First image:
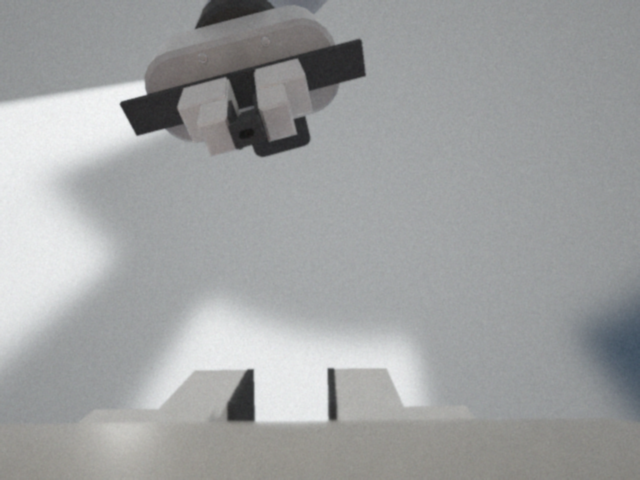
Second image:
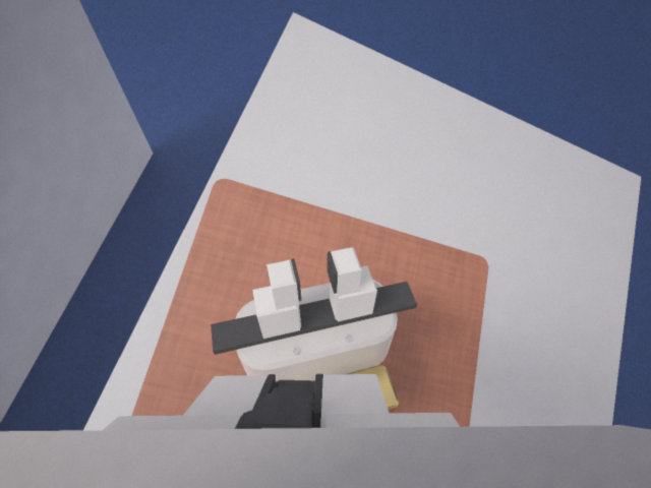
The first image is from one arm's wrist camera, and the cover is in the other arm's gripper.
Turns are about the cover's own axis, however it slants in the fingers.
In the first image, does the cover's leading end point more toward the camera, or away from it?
Toward
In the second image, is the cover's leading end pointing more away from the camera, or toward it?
Away
